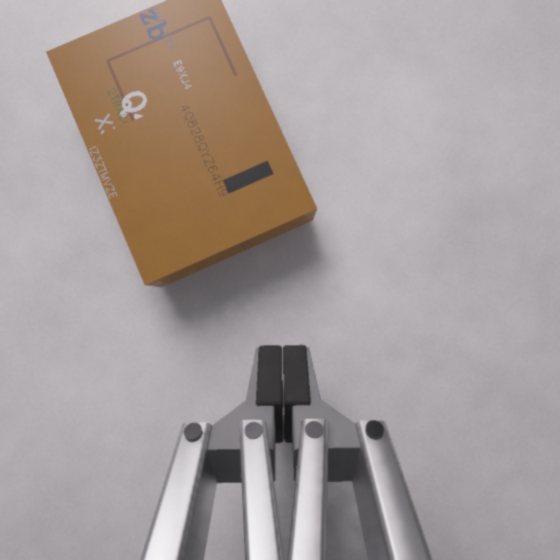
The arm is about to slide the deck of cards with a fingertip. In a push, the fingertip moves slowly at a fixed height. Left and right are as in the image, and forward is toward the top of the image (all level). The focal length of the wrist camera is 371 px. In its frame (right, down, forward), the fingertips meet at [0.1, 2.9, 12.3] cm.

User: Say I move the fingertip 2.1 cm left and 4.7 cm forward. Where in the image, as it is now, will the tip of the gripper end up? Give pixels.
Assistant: [221, 225]

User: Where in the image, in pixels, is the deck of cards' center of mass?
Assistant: [186, 140]

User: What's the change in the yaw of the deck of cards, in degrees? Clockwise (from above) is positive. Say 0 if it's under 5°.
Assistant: 0
